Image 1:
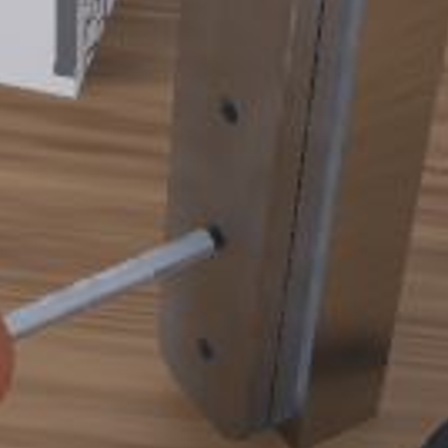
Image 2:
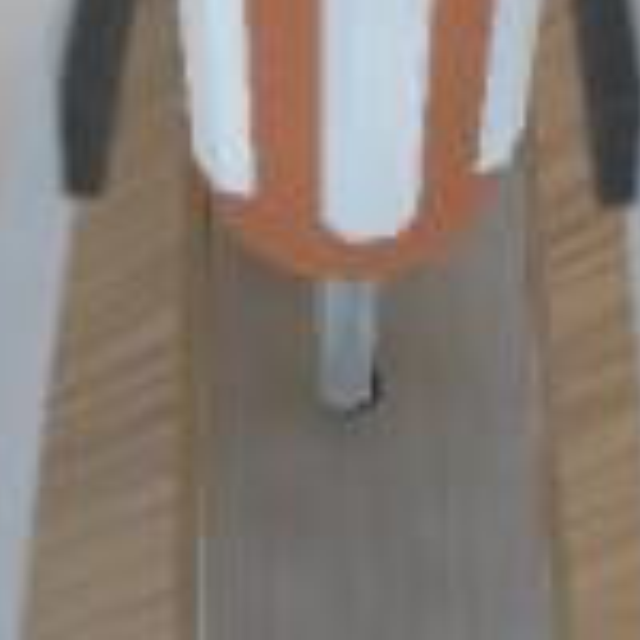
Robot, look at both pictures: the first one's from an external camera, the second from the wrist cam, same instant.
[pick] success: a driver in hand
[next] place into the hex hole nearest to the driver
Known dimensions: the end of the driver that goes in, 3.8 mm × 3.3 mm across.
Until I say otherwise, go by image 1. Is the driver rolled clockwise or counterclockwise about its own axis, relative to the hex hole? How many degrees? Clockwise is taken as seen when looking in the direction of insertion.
Unclear from this view: probably between 27.0° clockwise and 2.0° counterclockwise. A closer look or another angle would help.

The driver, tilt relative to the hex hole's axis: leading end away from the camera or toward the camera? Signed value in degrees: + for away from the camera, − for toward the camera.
0.0
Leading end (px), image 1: (208, 241)
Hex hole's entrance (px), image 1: (216, 237)
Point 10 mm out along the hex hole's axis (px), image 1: (154, 264)
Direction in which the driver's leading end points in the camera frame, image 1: [0.87, -0.36, 0.33]
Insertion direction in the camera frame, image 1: [0.87, -0.36, 0.33]
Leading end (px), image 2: (346, 387)
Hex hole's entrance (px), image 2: (353, 387)
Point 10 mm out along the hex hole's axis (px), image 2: (355, 331)
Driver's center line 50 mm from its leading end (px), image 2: (352, 22)
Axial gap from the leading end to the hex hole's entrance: 1.9 mm
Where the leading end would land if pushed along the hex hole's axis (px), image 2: (346, 397)
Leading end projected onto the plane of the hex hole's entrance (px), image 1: (219, 236)

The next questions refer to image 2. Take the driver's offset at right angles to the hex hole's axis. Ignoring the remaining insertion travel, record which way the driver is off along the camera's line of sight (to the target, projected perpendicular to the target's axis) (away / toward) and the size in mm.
Toward, 0.8 mm

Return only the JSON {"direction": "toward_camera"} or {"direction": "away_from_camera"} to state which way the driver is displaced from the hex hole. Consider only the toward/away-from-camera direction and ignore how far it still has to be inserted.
{"direction": "toward_camera"}
